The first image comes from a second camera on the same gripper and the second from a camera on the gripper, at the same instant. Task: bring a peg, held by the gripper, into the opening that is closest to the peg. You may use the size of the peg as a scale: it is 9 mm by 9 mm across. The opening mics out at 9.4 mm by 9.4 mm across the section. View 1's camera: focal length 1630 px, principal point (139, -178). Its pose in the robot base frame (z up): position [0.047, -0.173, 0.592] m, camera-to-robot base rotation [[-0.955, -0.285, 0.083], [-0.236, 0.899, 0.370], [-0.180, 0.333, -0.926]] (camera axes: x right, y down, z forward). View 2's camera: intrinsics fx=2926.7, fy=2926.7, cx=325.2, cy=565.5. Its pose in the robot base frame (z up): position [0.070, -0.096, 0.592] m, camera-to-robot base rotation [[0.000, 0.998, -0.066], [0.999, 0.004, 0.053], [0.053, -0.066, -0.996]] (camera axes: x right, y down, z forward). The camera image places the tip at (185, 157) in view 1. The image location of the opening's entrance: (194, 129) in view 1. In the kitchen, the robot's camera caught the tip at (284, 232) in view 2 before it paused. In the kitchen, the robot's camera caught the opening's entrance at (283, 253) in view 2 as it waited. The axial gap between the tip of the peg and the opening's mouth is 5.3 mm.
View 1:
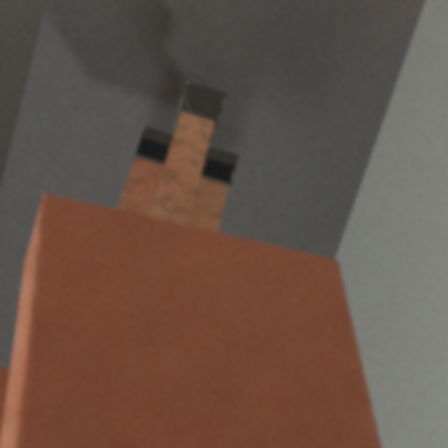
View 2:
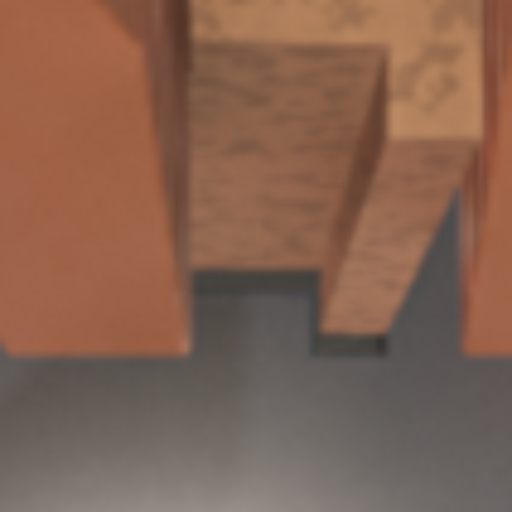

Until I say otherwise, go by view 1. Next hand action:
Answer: It's lined up and straight, so push it straight in.

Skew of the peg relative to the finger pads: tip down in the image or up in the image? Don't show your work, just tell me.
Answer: up
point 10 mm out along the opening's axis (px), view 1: (177, 186)
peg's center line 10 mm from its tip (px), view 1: (168, 217)
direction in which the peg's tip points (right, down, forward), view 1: [0.18, -0.33, 0.93]
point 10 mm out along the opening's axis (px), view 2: (292, 213)
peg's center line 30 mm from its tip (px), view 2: (318, 75)
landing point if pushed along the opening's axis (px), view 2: (280, 253)
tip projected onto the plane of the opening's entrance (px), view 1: (194, 127)
